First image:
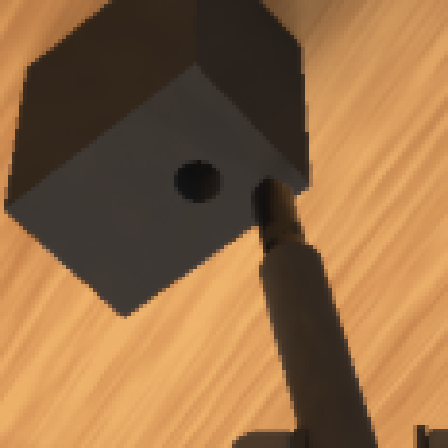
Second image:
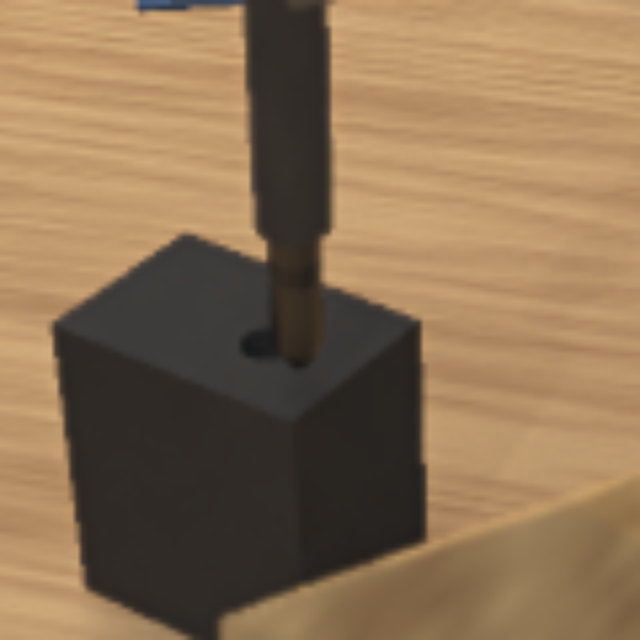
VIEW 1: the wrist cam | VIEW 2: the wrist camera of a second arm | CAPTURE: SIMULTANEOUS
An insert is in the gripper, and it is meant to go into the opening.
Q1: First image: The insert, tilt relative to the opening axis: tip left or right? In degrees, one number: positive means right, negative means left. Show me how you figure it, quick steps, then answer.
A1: Tip at [267, 184]
30 mm back along its center line: [314, 352]
If it were straight, that would be at [273, 352]
The difference has a component of 40.8 px right
At about 10.18 px/mm, that's 40.8 / 10.18 = 4.0 mm
Its rear end leans asin(4.0 / 30) = 8° that way, so its tip points left
Answer: -8
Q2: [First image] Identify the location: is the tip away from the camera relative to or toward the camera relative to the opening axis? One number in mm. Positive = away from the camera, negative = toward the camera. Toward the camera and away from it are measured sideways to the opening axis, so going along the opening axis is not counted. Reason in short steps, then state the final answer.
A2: The first image: tip at [267, 184], opening at [198, 181]
The second image: tip at [299, 362], opening at [268, 344]
Let g be the gap along the axis, d the offset away from the first image's camera, and s the offset to the right in the first image
s ≈ 7.7 mm
In the first image it looks 0.1 mm out along the axis: 0.54 g + 0.84 d - 0.03 s = 0.1
In the second image it looks -1.8 mm out along the axis: 0.83 g - 0.09 d - 0.55 s = -1.8
Solving: g = 2.8 mm, d = -1.4 mm
Answer: -1.4
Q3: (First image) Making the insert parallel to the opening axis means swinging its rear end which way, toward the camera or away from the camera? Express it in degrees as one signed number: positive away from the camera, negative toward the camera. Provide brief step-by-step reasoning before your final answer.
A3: Tip at [267, 184]
30 mm back along its center line: [314, 352]
If it were straight, that would be at [273, 352]
The difference has a component of 1.6 px away from the camera
At about 8.13 px/mm, that's 1.6 / 8.13 = 0.2 mm
Its rear end leans asin(0.2 / 30) = 0° that way
Answer: 0
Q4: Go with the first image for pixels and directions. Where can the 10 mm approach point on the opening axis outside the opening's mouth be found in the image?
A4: [197, 232]
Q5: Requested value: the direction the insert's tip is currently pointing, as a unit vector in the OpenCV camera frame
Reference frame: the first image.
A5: [-0.20, -0.66, 0.73]
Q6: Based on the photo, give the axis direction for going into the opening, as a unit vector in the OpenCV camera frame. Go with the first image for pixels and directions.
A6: [-0.07, -0.66, 0.75]
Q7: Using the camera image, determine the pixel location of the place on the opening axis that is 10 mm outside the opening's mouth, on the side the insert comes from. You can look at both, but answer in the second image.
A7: [262, 251]
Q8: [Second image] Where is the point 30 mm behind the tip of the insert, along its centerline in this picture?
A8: [288, 86]
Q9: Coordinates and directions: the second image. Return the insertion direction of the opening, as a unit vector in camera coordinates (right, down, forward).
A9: [0.02, 0.80, 0.60]
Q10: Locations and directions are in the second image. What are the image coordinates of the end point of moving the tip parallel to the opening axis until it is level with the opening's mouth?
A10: [300, 387]
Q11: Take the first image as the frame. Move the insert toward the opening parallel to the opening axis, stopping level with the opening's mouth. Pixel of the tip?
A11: [267, 171]
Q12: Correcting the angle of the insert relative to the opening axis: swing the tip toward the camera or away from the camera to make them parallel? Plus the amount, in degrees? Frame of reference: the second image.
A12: Toward, 8°
